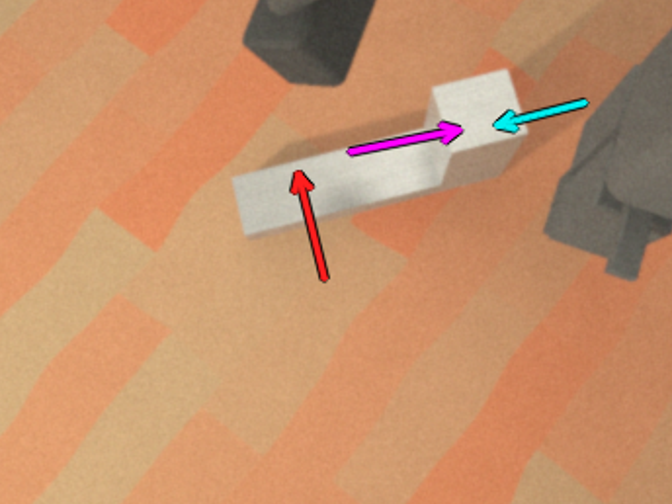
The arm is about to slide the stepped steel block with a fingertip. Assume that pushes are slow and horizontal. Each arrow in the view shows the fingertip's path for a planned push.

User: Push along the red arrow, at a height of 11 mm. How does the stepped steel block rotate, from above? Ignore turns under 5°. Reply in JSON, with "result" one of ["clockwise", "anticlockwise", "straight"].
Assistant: {"result": "clockwise"}
